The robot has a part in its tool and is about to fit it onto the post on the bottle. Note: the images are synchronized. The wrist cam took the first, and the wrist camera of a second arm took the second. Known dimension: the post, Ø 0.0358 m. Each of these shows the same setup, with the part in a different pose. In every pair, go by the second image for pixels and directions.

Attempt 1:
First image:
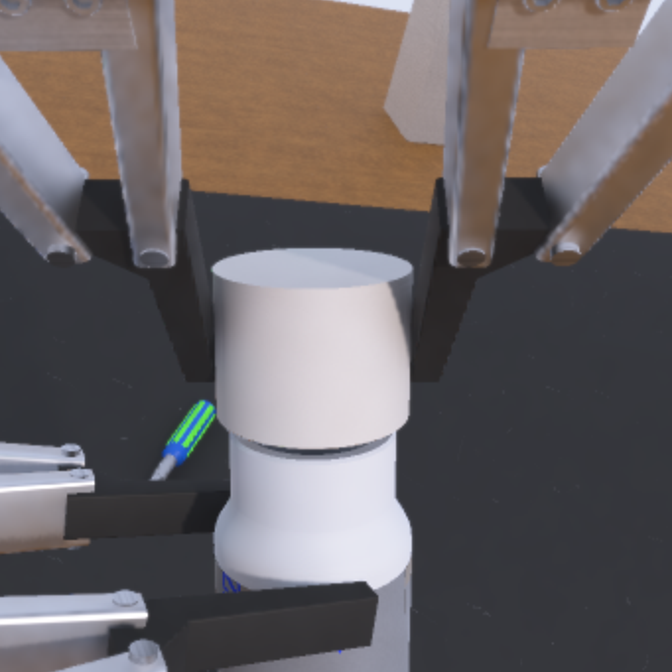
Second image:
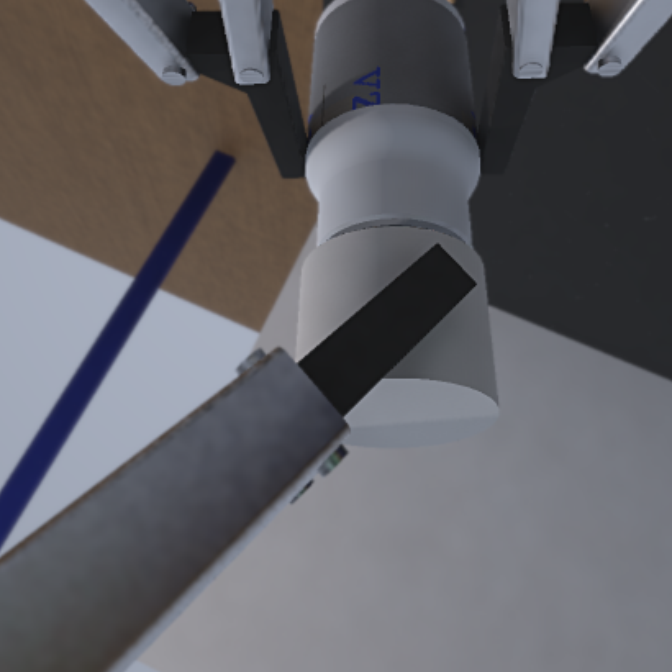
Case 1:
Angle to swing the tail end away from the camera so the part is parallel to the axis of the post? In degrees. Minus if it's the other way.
0
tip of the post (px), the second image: (394, 259)
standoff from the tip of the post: 3.8 mm

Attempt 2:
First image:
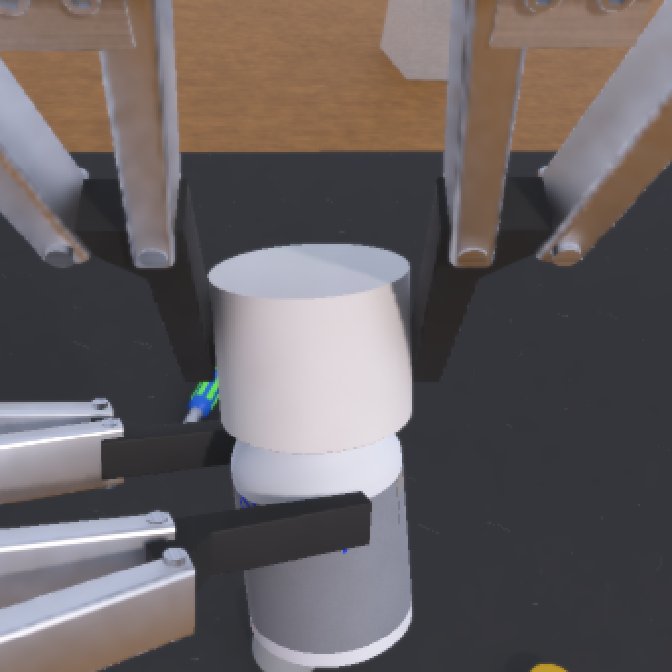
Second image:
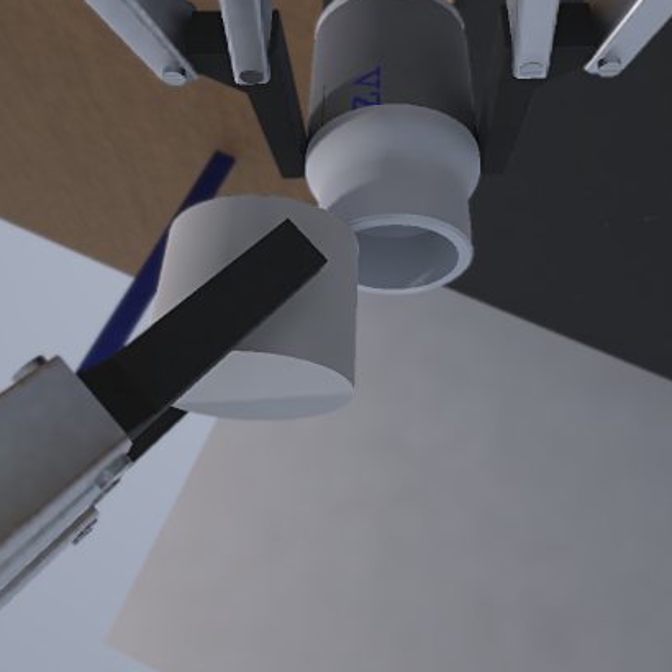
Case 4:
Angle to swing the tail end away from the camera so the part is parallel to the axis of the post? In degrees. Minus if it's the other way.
-2
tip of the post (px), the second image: (394, 259)
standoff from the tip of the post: 1.0 mm

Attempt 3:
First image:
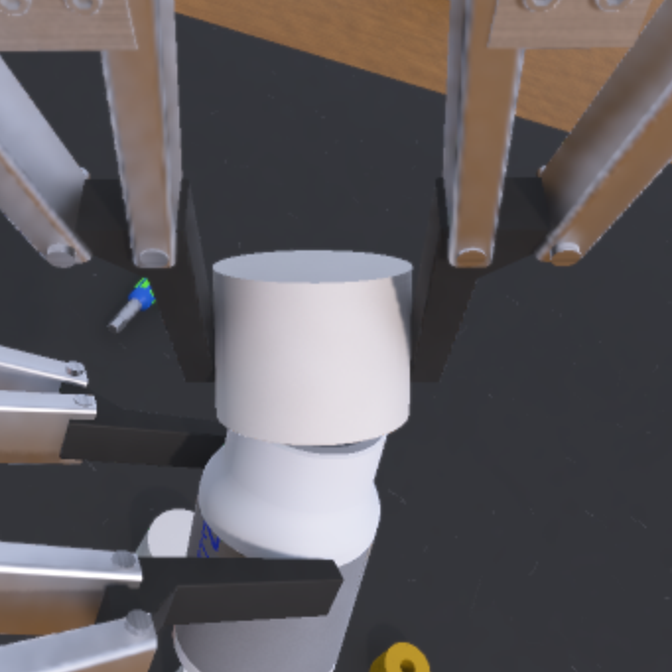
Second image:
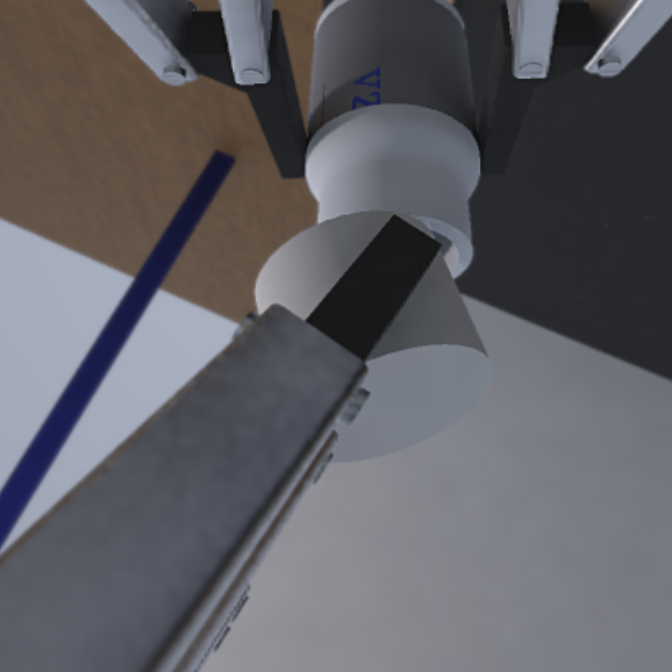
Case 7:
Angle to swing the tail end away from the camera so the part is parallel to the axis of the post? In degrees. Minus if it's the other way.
7
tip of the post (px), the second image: (394, 259)
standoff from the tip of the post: 6.4 mm

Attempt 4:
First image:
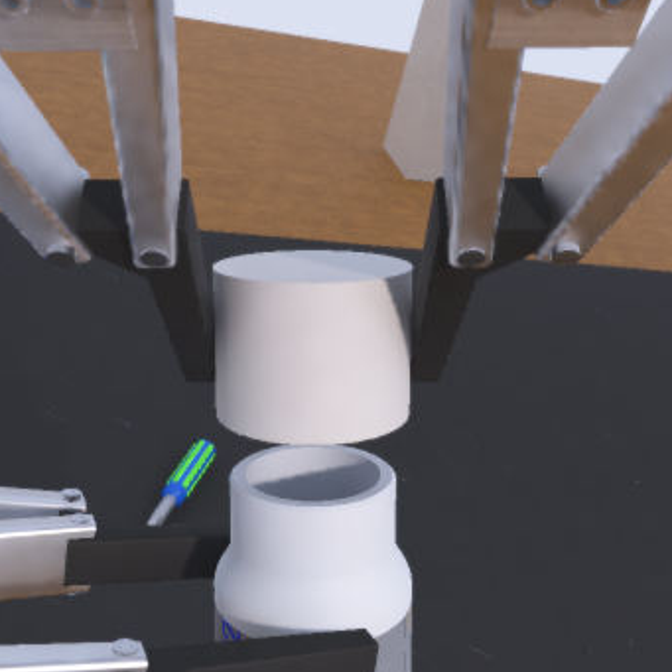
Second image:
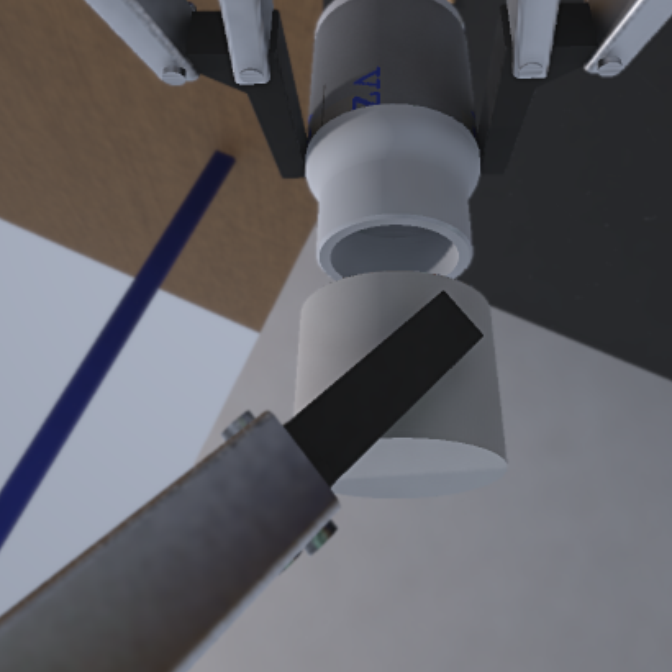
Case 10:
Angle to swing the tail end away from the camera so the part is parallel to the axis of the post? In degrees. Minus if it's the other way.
0
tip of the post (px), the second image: (394, 259)
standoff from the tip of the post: 13.8 mm

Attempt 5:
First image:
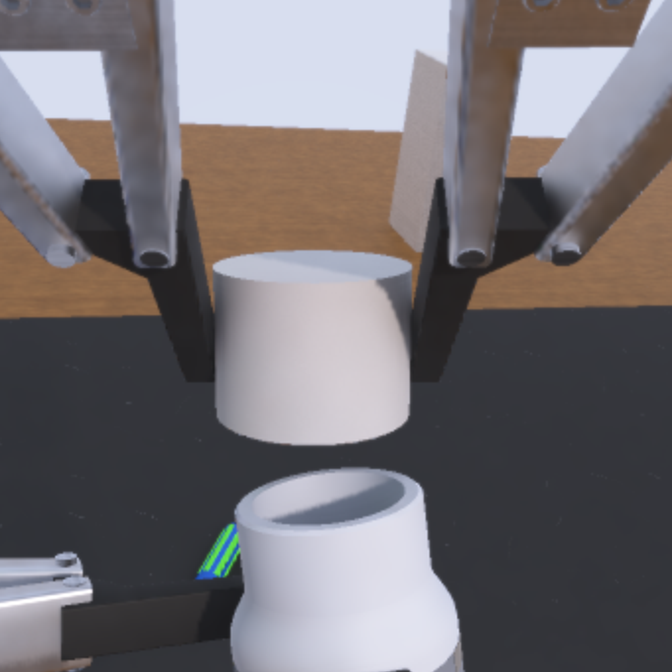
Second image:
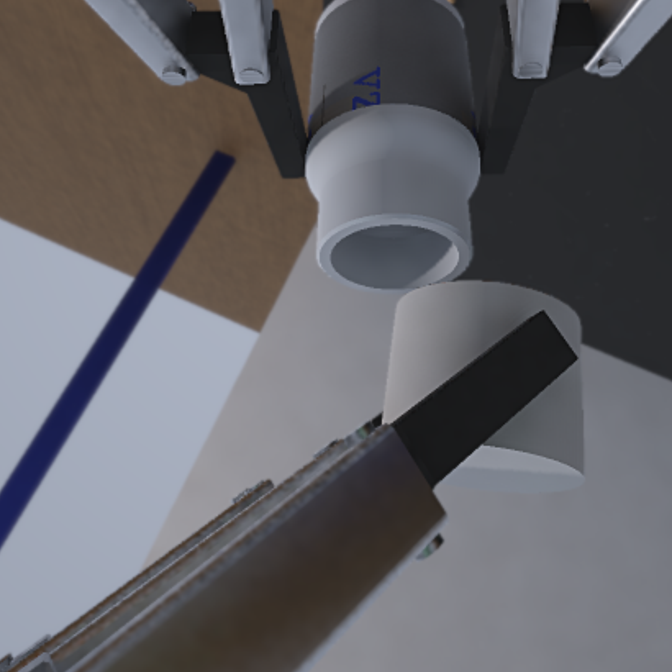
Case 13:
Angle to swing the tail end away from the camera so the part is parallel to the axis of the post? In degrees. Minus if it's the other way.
-3
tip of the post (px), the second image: (394, 259)
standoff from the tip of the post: 11.7 mm

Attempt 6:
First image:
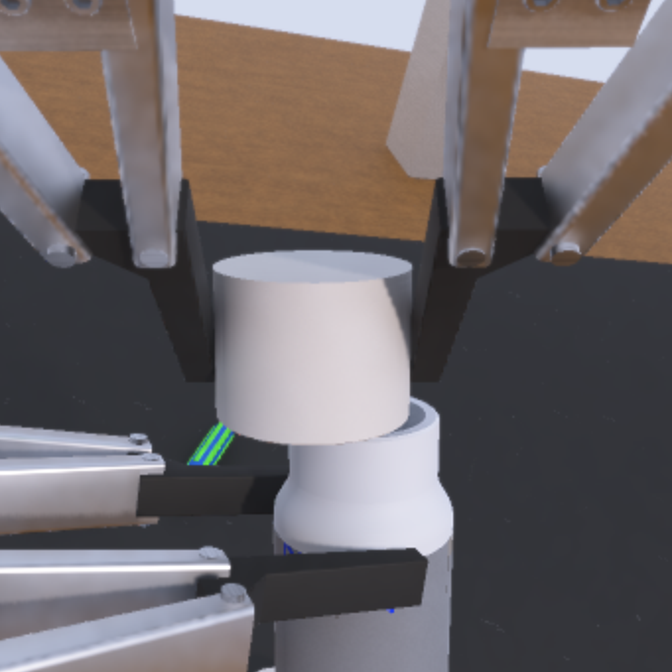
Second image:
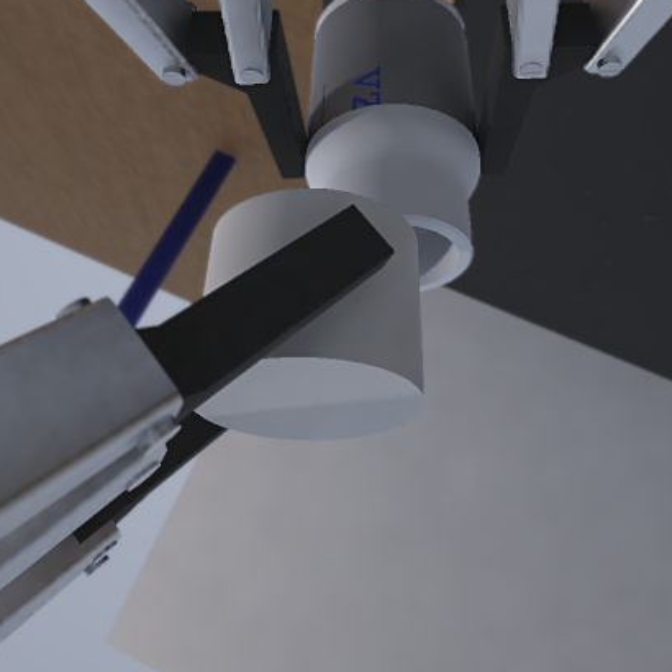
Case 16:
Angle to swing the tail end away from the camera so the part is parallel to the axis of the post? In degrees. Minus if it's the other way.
0
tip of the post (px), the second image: (394, 259)
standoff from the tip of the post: 7.8 mm
